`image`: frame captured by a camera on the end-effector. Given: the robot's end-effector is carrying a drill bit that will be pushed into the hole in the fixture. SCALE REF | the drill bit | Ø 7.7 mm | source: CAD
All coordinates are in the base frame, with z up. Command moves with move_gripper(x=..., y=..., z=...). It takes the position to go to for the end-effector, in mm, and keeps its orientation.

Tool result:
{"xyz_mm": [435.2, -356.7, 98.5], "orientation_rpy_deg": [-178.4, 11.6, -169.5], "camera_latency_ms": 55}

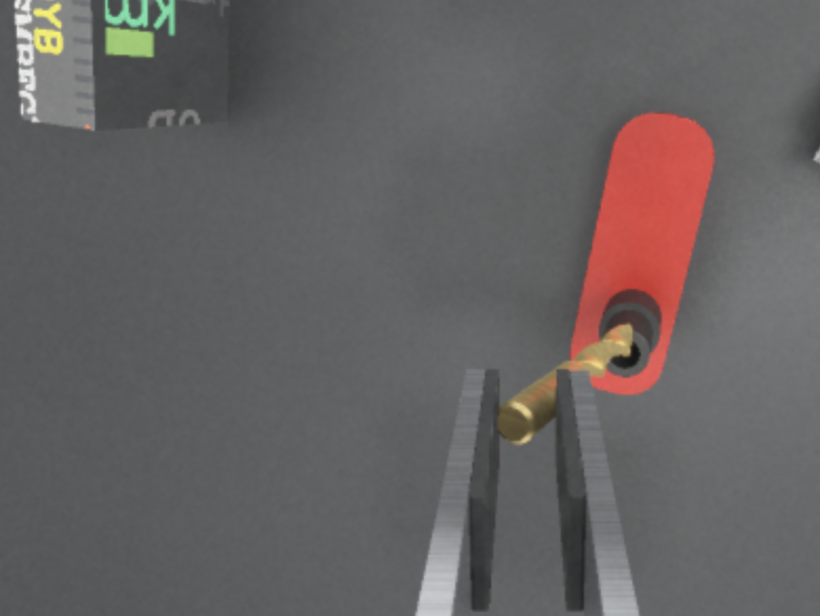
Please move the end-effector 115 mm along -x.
move_gripper(x=320.2, y=-356.7, z=98.5)
